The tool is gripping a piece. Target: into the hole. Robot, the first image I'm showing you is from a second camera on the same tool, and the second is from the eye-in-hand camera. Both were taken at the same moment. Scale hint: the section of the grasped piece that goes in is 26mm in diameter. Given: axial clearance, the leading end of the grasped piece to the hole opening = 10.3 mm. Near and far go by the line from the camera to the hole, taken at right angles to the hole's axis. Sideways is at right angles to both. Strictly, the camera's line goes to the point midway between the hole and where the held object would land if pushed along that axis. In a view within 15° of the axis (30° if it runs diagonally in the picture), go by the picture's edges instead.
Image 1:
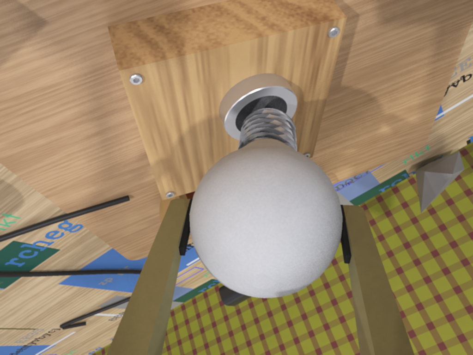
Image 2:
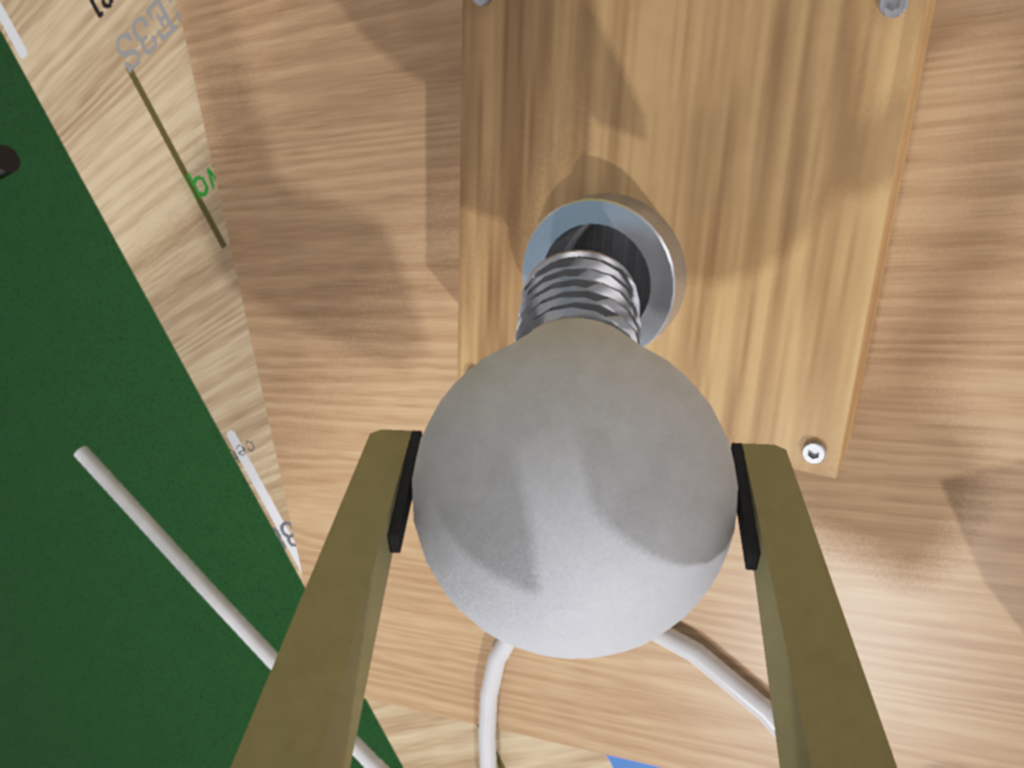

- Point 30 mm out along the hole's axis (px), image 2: (539, 315)
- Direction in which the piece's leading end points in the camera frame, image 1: [0.08, -0.64, 0.77]
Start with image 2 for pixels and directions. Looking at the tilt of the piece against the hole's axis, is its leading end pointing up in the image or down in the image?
Up
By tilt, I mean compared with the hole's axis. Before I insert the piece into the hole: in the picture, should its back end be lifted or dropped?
Lifted
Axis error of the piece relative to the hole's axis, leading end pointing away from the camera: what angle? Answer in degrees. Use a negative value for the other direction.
6.6
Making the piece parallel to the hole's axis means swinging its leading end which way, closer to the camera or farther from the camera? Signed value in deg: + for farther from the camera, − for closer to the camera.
-6.6
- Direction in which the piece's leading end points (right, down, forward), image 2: [0.08, -0.64, 0.77]
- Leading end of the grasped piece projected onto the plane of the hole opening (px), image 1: (260, 114)
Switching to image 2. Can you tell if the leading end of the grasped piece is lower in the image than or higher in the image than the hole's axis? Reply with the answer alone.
Lower
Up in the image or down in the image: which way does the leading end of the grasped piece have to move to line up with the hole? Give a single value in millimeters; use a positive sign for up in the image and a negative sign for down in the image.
1.2
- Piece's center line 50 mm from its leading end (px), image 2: (574, 457)
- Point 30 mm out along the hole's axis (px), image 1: (284, 164)
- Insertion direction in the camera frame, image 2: [0.45, -0.32, 0.84]
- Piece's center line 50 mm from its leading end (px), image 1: (265, 204)
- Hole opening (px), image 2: (594, 281)
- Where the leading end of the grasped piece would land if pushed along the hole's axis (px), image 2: (597, 286)
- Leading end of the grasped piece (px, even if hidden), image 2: (579, 297)
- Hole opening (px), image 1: (261, 115)
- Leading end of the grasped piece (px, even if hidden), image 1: (268, 130)
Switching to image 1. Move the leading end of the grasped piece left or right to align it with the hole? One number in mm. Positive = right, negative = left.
0.2
